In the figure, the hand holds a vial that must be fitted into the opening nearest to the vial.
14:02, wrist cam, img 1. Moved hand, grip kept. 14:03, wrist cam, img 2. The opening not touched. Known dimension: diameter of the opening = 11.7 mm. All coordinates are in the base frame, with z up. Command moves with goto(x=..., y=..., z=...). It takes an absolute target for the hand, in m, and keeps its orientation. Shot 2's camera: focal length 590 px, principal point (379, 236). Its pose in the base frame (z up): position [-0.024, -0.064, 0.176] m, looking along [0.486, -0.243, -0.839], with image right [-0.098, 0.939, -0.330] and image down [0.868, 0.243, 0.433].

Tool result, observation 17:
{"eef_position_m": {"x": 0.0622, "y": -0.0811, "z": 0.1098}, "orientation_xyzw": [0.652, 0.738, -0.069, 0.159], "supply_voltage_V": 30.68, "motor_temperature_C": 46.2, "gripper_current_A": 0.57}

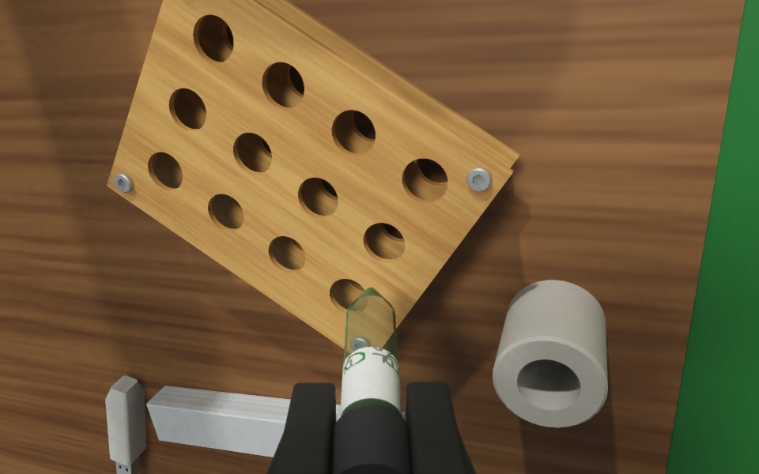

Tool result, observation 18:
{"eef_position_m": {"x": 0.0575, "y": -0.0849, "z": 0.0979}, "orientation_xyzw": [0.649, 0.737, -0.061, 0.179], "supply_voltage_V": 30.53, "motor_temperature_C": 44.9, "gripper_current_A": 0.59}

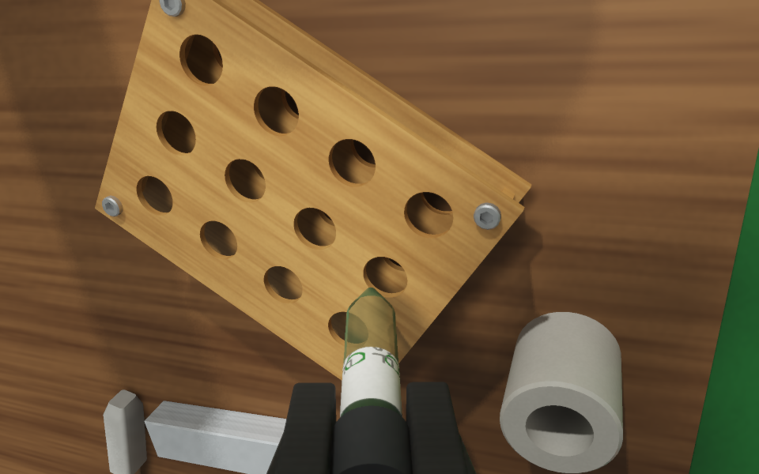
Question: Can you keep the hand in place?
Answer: goto(x=0.0575, y=-0.0849, z=0.0979)
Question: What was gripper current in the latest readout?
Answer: 0.59 A
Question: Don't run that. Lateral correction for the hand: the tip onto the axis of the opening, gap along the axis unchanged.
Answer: goto(x=0.0576, y=-0.0840, z=0.0979)
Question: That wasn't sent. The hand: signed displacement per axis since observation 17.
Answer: {"x": -0.0047, "y": -0.0038, "z": -0.0119}
